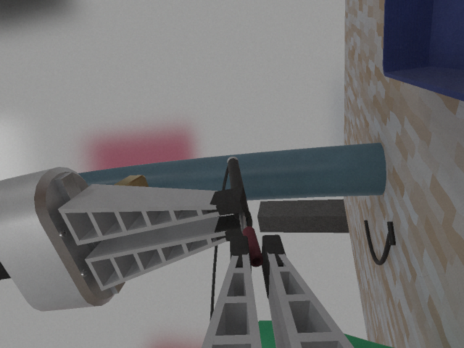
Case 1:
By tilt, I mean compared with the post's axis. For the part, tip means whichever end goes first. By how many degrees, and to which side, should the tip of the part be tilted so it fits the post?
2° to the right

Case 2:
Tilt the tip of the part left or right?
Right

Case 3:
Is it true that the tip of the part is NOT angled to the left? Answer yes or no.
no

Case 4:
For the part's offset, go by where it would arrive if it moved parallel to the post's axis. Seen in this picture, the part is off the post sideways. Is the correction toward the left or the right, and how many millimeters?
Toward the left, 2.4 mm
